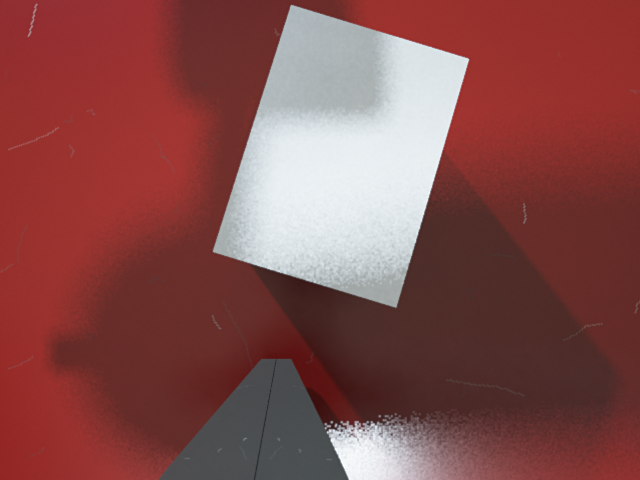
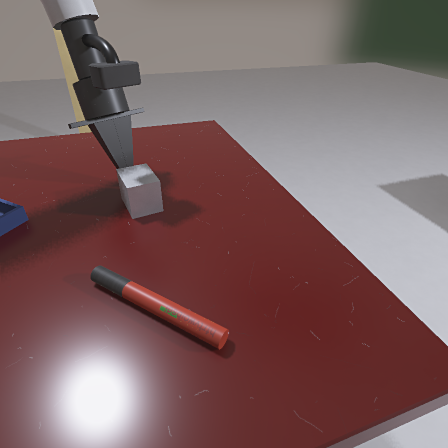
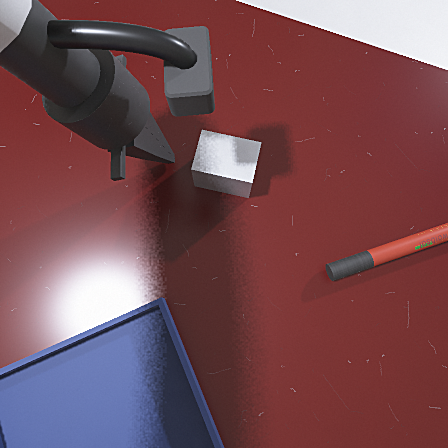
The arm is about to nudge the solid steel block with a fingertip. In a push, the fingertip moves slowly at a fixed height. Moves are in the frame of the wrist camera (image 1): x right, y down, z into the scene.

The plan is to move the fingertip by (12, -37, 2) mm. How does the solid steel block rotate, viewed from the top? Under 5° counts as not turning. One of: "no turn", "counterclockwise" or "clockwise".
no turn

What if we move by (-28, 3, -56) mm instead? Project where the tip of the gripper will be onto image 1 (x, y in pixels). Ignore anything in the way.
(76, 479)

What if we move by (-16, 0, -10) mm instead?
(214, 377)
